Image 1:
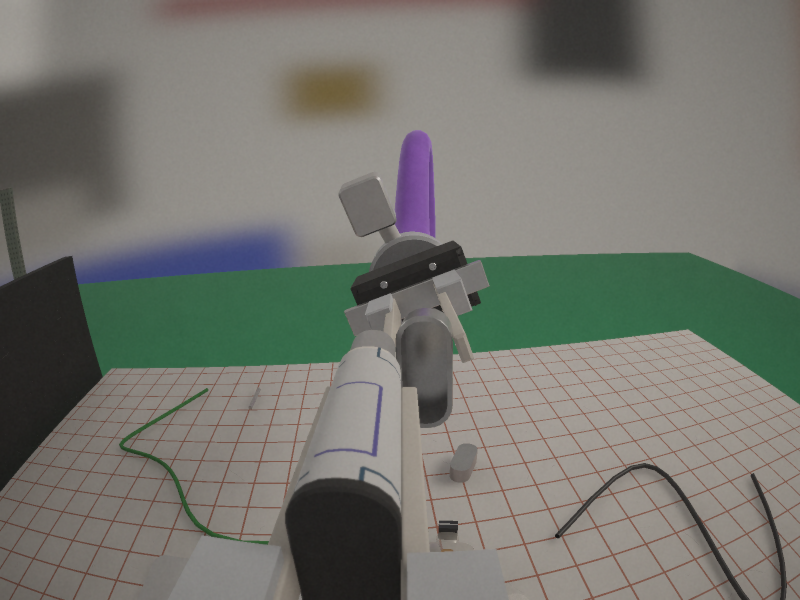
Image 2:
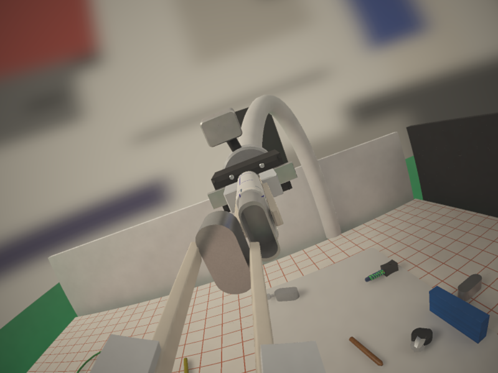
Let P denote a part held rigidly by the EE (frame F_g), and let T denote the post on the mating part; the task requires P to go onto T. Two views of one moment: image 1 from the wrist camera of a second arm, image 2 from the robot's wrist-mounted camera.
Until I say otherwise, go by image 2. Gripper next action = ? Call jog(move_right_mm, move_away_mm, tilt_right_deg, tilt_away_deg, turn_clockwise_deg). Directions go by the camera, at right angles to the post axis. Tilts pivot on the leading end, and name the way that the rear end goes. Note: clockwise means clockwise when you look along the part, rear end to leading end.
jog(17.9, -5.8, 5, -6, -2)
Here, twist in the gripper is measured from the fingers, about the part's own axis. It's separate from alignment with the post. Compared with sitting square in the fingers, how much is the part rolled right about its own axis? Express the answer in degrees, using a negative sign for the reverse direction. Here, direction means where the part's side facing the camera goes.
-19
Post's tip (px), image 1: (374, 381)
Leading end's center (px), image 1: (424, 374)
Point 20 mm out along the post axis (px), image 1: (377, 361)
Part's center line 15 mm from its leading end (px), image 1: (426, 362)
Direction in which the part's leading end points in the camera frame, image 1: [-0.12, 0.15, -0.98]
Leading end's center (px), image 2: (229, 245)
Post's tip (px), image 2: (260, 232)
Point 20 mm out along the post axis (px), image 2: (262, 247)
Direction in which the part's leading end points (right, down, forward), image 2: [0.06, -0.32, 0.94]
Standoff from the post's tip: 4.5 mm
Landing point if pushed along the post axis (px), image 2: (229, 242)
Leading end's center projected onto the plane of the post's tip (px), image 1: (425, 379)
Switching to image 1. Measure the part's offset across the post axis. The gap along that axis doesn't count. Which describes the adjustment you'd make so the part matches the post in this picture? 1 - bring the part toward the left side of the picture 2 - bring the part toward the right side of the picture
1
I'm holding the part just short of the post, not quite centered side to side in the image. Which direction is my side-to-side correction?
Leftward.
